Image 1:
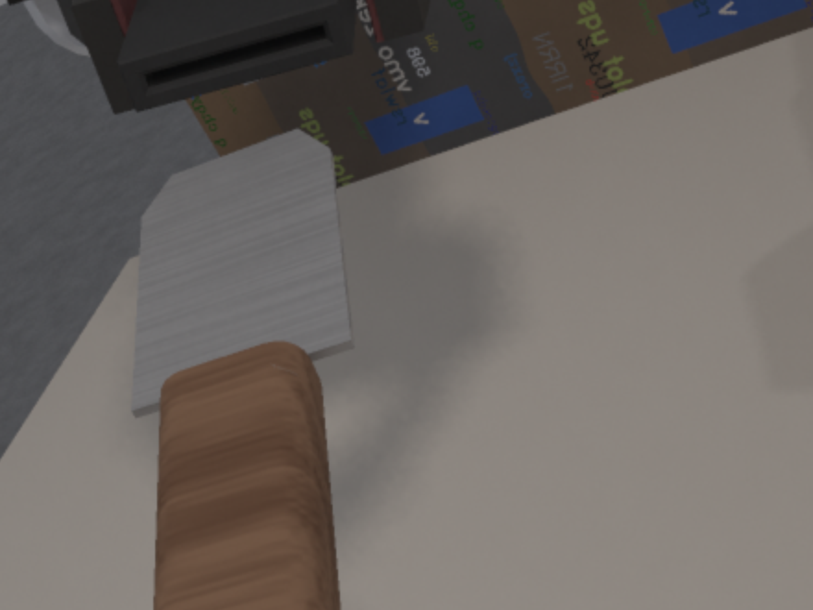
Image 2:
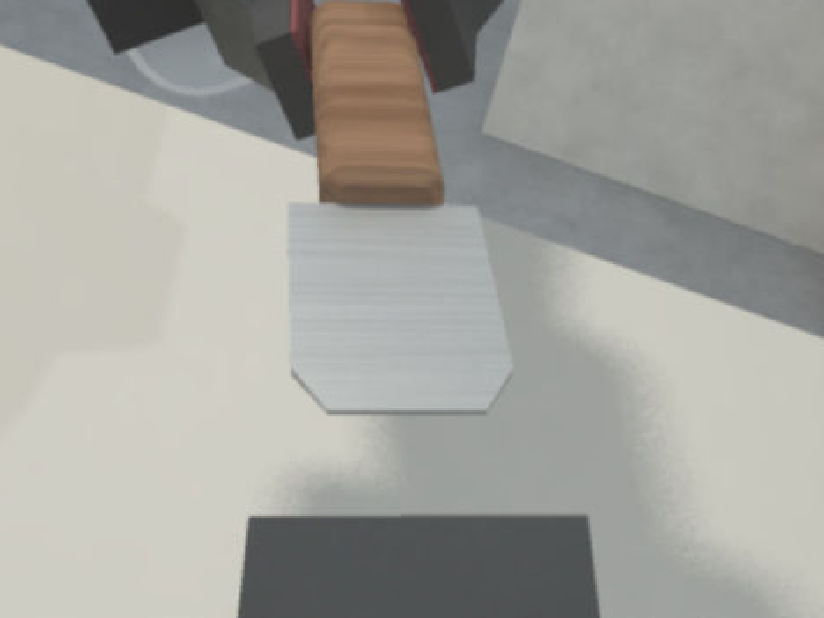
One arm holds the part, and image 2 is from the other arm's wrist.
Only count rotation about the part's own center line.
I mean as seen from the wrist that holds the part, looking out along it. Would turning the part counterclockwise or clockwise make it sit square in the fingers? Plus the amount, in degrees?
22 deg clockwise
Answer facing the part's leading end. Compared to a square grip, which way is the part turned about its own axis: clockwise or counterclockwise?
Clockwise
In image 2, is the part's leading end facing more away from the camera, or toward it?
Toward
